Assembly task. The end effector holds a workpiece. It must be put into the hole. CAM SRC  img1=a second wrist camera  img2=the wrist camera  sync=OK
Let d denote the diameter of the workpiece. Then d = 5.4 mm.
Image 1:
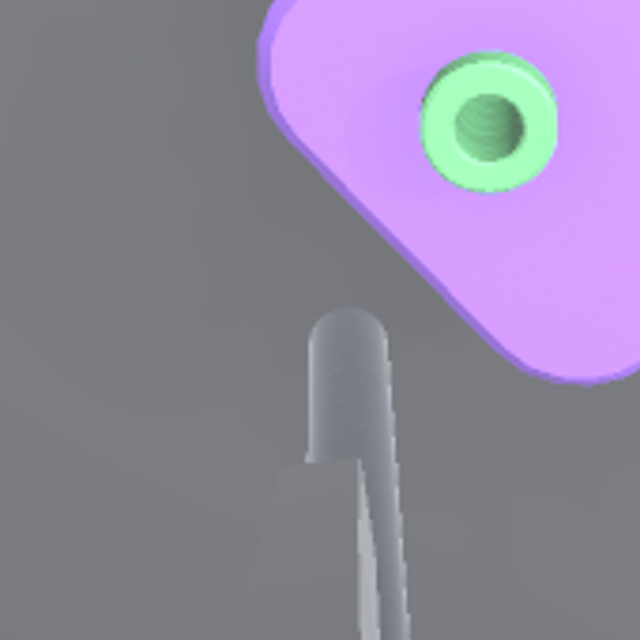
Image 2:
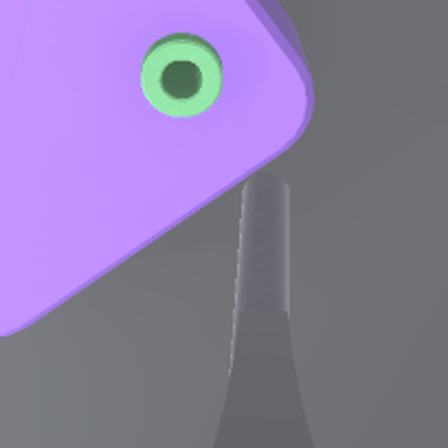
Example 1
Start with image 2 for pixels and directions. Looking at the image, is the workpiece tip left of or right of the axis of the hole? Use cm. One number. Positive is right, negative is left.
+0.9
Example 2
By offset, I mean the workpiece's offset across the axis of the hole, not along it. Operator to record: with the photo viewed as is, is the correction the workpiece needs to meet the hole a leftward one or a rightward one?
Leftward
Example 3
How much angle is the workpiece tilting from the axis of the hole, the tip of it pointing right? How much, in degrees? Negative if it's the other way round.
+5
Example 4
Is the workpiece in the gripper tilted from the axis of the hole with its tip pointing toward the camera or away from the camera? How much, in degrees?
toward, 2°
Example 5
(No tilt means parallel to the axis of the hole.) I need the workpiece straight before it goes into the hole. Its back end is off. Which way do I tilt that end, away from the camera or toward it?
Toward the camera.
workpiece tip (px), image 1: (348, 343)
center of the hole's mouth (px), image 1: (488, 130)
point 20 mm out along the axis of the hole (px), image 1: (484, 219)
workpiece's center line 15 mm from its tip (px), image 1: (350, 434)
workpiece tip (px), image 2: (266, 192)
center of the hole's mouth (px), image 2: (182, 80)
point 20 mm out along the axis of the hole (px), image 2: (184, 134)
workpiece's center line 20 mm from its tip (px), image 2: (262, 285)
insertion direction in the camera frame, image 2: [-0.07, -0.48, 0.88]
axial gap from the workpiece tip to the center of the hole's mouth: 3.9 cm
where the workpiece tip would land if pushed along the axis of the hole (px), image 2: (246, 75)
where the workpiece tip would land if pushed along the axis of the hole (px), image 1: (381, 146)
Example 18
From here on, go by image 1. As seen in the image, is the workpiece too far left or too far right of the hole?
Too far left
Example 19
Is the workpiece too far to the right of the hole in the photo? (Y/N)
N
